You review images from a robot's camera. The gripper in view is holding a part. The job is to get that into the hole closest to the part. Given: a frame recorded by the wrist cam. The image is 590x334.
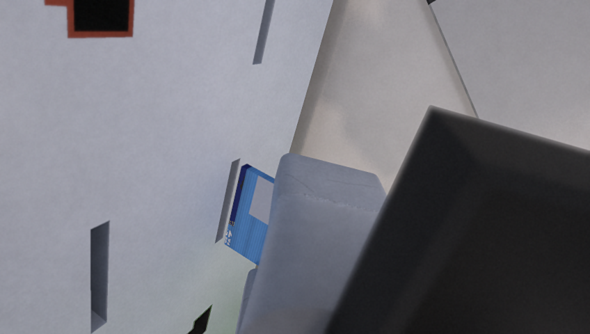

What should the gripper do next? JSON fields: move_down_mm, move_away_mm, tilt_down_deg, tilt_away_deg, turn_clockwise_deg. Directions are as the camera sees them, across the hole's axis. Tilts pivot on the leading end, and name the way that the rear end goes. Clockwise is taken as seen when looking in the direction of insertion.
{"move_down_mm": 0.4, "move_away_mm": -0.2, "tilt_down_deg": 0, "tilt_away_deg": 0, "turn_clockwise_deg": 0}
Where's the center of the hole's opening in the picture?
[226, 203]
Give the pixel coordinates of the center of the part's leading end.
[234, 205]
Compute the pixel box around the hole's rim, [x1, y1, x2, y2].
[214, 157, 240, 243]
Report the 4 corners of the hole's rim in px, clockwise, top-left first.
[231, 162], [240, 157], [222, 237], [214, 243]
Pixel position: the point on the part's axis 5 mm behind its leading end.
[250, 215]
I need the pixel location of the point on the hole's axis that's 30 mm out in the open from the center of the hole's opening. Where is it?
[331, 265]
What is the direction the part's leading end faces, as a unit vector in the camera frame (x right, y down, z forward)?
[-0.85, -0.44, 0.30]
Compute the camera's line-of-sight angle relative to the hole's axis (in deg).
65°
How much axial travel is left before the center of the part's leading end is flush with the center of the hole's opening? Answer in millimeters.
2 mm
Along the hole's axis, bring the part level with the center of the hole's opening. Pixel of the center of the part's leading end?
[228, 201]
